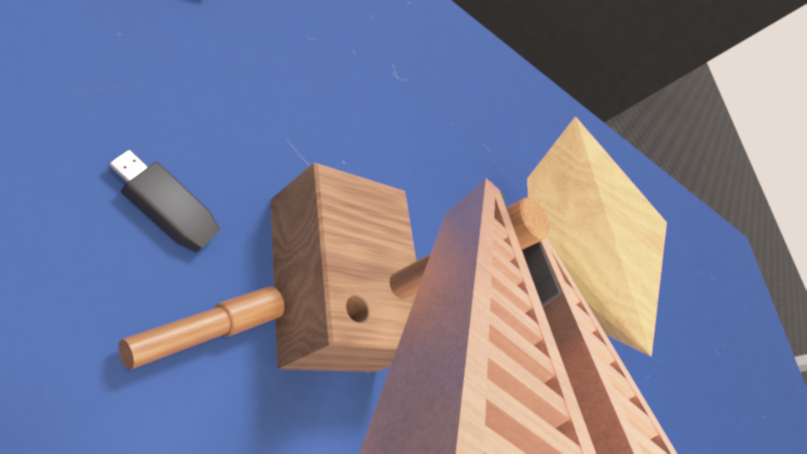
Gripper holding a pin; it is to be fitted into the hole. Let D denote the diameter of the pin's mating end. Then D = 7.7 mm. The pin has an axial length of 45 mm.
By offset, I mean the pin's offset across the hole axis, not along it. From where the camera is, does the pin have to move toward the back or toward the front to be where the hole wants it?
front

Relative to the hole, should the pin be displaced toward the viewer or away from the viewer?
Toward the viewer

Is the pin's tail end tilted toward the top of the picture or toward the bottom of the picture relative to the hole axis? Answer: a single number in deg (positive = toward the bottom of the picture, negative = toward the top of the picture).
0

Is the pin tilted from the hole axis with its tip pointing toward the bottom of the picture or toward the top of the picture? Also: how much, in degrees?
0 degrees

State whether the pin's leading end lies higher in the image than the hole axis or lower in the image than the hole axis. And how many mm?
higher, 0.4 mm

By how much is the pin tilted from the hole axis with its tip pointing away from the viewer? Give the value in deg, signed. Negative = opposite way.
+1

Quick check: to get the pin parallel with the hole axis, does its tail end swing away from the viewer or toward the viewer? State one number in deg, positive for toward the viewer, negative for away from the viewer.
-1

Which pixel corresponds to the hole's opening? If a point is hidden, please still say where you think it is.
(358, 308)

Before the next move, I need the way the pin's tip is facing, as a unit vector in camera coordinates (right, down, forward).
[-0.65, 0.40, 0.65]

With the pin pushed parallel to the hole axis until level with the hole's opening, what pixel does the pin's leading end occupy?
(359, 306)

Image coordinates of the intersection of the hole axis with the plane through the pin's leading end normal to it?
(399, 287)
